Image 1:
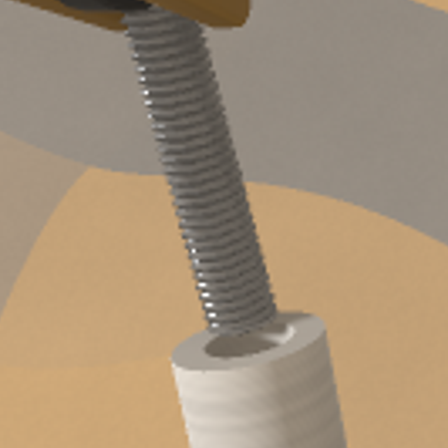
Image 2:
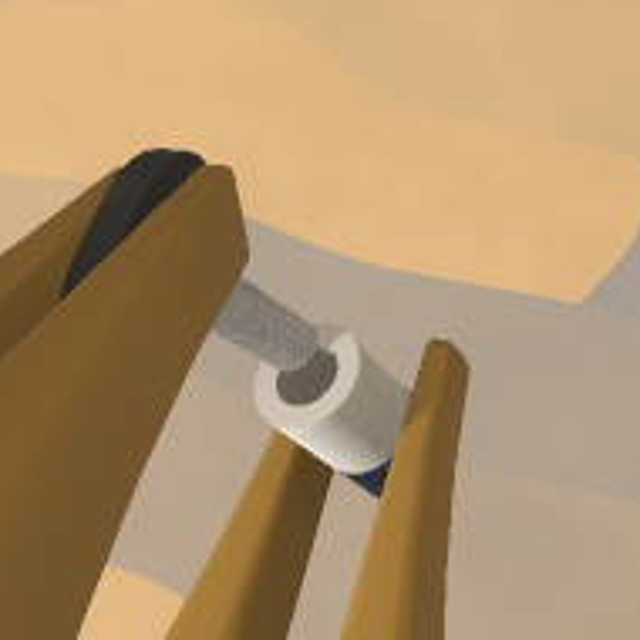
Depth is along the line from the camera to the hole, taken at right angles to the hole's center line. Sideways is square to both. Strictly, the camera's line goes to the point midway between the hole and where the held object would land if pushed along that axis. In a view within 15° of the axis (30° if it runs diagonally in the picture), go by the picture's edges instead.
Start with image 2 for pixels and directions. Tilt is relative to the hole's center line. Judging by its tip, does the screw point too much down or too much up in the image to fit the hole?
up
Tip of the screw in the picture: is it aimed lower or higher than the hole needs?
higher
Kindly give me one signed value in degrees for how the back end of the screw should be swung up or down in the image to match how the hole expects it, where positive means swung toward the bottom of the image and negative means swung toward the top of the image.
-3°
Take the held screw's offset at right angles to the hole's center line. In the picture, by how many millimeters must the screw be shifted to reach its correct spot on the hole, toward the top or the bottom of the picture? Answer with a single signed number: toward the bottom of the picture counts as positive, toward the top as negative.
+3 mm
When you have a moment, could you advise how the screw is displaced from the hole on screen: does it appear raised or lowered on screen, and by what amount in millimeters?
Raised, 3 mm
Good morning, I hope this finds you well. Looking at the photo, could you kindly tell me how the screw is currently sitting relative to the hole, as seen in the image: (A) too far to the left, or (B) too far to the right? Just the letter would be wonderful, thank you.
A
